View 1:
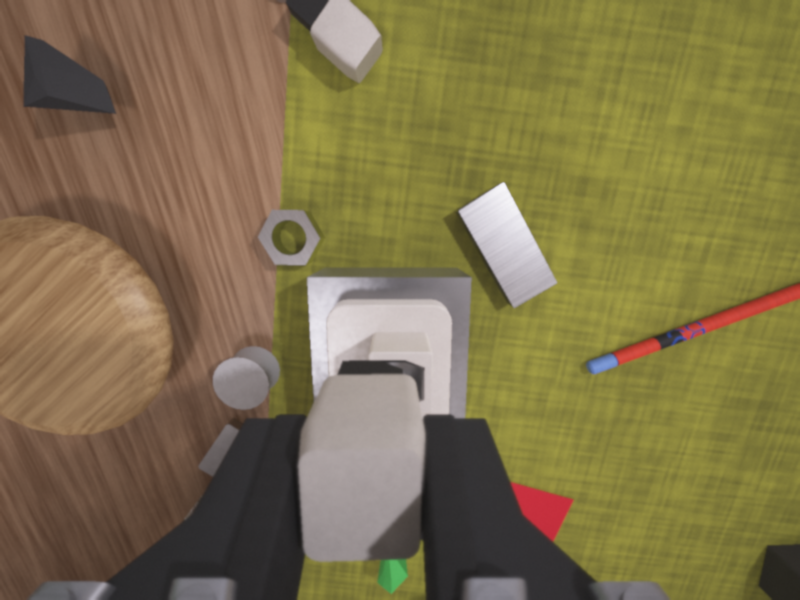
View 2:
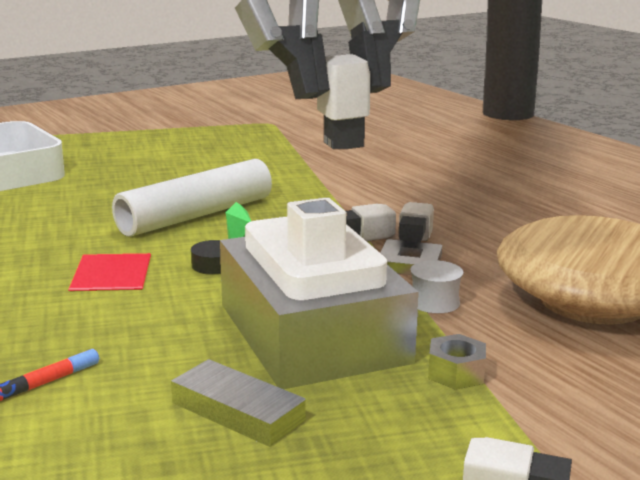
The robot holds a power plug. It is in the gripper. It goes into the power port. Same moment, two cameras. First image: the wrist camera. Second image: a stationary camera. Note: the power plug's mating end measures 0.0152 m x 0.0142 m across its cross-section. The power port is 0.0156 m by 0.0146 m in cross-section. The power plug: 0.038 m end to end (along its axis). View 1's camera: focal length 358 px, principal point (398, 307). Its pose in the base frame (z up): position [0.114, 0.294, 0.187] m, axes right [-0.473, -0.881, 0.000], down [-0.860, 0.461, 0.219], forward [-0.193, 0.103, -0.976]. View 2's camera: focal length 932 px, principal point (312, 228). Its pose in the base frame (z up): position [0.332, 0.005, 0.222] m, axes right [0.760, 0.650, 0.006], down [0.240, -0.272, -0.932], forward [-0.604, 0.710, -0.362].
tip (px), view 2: (343, 144)
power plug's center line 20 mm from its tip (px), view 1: (368, 435)
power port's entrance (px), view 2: (316, 207)
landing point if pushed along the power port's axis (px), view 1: (380, 344)
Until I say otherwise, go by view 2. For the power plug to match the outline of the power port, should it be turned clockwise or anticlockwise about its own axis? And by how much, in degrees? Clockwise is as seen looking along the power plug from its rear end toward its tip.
0°
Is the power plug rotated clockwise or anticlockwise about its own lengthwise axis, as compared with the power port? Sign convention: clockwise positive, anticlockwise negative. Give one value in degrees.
0
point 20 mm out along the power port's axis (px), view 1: (401, 413)
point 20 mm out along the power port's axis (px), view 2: (316, 166)
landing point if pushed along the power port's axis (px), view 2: (341, 215)
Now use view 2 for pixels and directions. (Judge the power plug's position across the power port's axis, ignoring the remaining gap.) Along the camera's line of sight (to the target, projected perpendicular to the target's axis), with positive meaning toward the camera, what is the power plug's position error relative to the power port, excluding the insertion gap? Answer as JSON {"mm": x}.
{"mm": 10.3}
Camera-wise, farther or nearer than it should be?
Nearer
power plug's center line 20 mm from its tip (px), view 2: (343, 100)
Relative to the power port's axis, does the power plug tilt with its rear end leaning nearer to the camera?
yes
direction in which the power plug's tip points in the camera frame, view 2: [0.01, 0.92, 0.39]
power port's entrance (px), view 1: (400, 383)
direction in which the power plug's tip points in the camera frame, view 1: [-0.03, -0.20, 0.98]
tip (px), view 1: (373, 389)
